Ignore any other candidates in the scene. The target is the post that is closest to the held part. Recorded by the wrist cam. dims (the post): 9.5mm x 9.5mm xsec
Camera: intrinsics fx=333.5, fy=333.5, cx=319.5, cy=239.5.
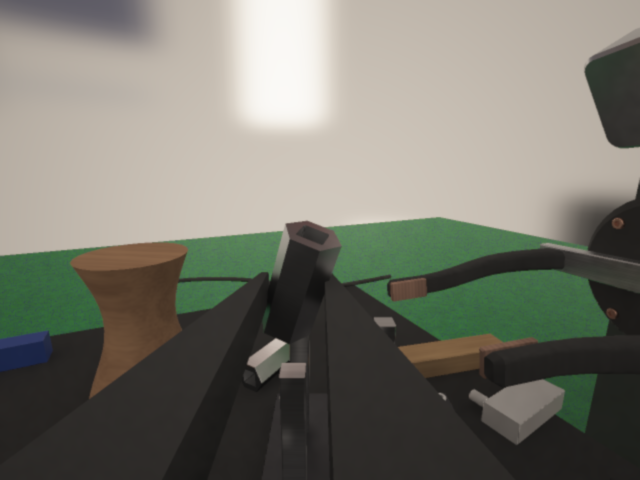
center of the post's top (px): (292, 370)
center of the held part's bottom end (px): (285, 324)
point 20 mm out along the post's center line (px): (291, 321)
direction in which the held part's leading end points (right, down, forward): [-0.28, 0.85, 0.44]
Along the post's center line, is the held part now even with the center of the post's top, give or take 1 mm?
no
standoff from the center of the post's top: 13.9 mm
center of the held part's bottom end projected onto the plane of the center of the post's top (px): (286, 355)
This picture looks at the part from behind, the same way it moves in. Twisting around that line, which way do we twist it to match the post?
Counterclockwise.
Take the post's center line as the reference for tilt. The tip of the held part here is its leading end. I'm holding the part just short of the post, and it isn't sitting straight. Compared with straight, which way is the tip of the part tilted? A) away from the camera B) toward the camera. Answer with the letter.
A
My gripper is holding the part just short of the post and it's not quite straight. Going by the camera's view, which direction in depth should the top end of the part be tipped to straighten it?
Away from the camera
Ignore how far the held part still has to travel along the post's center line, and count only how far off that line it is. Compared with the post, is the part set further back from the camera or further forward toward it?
Further back
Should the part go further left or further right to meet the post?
right
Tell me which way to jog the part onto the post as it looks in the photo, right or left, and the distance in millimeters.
Right, 2.6 millimeters
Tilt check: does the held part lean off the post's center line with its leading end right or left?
left
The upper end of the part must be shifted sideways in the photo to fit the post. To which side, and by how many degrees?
Left, 14°
